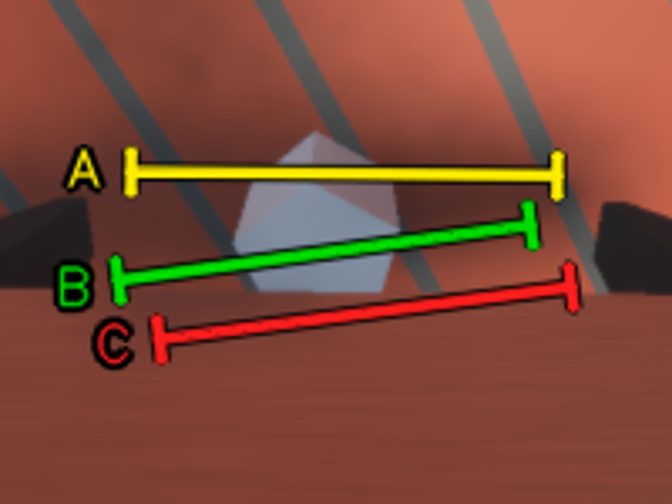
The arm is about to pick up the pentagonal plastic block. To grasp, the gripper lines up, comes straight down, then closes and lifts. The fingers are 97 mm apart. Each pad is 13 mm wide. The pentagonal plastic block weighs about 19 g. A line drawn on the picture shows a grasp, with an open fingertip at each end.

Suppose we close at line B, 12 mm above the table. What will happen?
It's held firmly, and lifts cleanly.
